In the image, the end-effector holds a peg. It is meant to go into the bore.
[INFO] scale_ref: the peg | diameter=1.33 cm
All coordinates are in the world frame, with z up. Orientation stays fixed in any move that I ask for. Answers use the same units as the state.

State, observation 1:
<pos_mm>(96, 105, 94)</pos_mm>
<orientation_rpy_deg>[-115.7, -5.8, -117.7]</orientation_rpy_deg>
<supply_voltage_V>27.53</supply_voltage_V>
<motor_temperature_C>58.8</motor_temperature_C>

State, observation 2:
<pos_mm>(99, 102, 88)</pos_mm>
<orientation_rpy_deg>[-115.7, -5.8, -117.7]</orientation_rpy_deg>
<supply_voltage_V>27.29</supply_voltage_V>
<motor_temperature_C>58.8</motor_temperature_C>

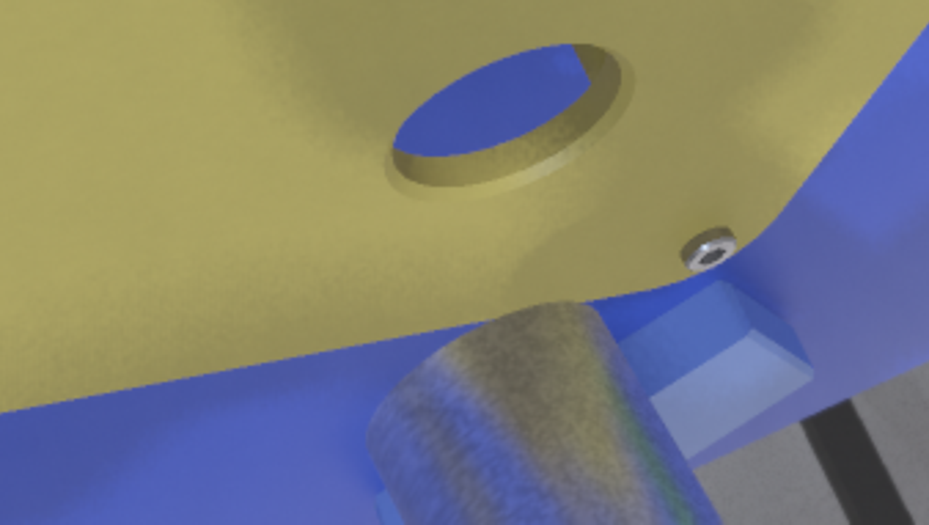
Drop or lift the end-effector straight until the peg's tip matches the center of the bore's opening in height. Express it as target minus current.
(0, 0, -16)

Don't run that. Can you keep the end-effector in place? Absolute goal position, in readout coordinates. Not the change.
(99, 102, 88)

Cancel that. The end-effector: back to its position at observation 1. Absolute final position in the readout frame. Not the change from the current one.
(96, 105, 94)
